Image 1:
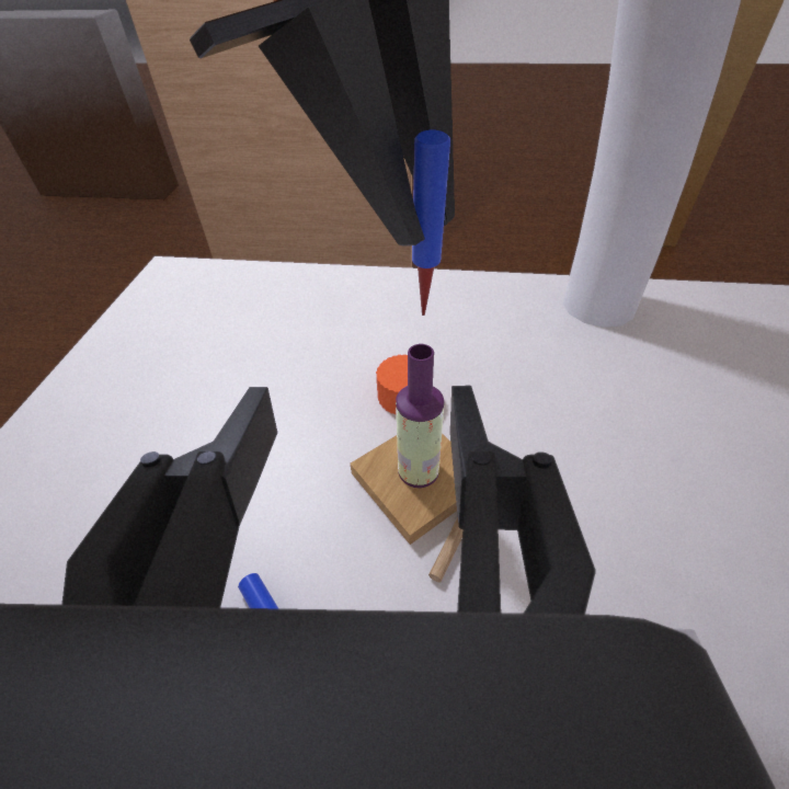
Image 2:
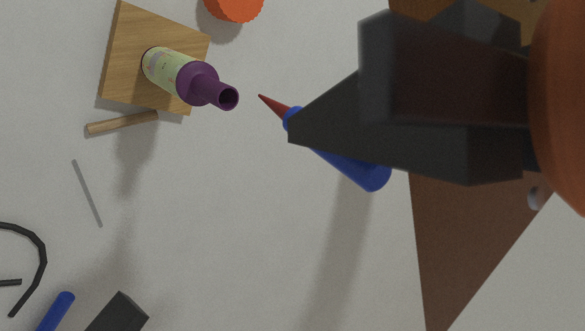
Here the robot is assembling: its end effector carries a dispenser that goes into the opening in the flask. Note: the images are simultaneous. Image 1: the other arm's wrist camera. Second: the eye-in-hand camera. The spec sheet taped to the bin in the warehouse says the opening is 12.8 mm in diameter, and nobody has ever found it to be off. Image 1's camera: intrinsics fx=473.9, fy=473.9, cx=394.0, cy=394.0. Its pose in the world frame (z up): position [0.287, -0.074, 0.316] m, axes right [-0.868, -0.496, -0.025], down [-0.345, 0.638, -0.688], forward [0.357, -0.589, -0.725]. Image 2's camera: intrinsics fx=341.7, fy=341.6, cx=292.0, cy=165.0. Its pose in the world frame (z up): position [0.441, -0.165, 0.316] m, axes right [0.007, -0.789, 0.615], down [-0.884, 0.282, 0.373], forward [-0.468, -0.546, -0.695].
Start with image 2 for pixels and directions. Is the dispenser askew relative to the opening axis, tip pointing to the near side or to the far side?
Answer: far side

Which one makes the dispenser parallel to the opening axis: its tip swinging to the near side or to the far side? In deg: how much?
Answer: 3° to the near side

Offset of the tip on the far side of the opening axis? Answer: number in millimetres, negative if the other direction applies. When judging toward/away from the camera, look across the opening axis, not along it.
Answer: 7

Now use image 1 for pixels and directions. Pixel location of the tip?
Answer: (423, 314)

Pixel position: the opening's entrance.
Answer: (421, 351)

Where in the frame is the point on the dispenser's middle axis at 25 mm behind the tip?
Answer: (425, 279)

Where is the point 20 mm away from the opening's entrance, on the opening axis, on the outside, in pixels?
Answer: (421, 324)

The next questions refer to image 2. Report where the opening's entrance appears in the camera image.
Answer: (228, 98)

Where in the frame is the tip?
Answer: (259, 95)

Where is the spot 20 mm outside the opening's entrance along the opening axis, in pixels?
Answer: (245, 107)

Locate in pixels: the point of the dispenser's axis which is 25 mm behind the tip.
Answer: (281, 110)

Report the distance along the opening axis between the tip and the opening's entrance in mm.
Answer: 18 mm

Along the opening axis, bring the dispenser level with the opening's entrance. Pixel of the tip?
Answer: (243, 88)

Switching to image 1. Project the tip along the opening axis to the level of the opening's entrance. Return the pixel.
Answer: (422, 338)

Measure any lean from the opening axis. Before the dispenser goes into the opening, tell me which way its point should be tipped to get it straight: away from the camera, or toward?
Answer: Toward

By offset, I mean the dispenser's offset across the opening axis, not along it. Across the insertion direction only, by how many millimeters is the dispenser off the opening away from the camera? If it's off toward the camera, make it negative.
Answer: +12 mm

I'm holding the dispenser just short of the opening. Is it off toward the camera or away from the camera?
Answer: It's off away from the camera.
